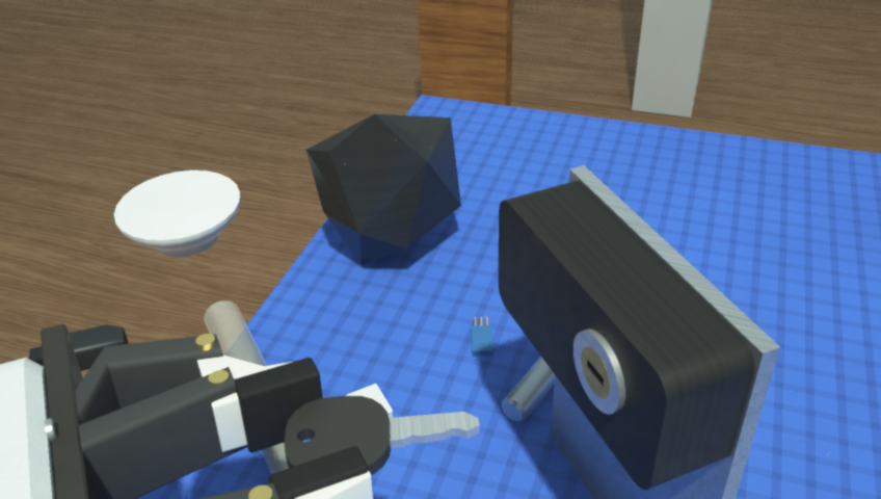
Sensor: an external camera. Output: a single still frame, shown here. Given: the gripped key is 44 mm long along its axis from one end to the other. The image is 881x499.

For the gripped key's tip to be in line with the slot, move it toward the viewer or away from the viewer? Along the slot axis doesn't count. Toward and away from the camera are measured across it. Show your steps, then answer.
Tip at (479,425), slot at (595,372)
Gap along the axis ≈ 33.5 mm
Pushed straight in, it lands at (606,380)
Its miss has a component of 7.9 px toward the viewer
Scale that way ≈ 1.74 px/mm
Offset = 7.9 / 1.74 = 4.5 mm
Answer: Away
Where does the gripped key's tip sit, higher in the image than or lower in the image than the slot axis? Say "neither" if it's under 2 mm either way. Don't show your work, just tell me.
Lower
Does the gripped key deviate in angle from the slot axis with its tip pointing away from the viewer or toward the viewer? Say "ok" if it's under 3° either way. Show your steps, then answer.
If it were straight, the gripped key would be seen about 74° from end-on
It's seen about 86° from end-on
Its tail end leans 86 - 74 = 12° away from the viewer, so its tip points toward the viewer
Answer: Toward
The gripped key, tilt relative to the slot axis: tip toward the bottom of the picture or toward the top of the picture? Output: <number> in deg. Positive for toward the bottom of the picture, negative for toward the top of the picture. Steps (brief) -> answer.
Tip at (479,425)
30 mm back along its center line: (346,437)
If it were straight, that would be at (353,470)
The difference has a component of 33.6 px toward the top of the picture
At about 4.62 px/mm, that's 33.6 / 4.62 = 7.3 mm
Its tail end leans asin(7.3 / 30) = 14° that way, so its tip points toward the bottom of the picture
Answer: 14
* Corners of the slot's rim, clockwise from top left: (587,358), (603,379), (602,386), (586,366)
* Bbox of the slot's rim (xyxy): [586, 358, 603, 386]
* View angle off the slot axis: 66°
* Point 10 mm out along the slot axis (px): (559,385)
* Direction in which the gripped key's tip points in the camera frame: [1.00, -0.08, 0.04]
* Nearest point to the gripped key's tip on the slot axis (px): (470,416)
